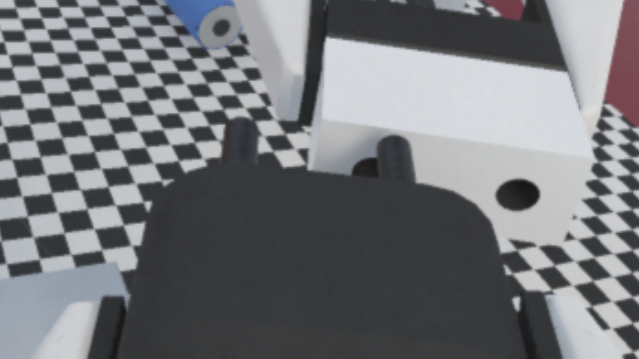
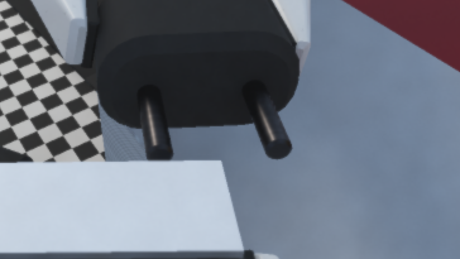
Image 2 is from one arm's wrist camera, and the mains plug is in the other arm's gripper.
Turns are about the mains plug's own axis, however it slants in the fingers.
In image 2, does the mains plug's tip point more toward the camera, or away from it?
Toward
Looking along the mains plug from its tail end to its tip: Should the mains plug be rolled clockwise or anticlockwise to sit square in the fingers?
Anticlockwise
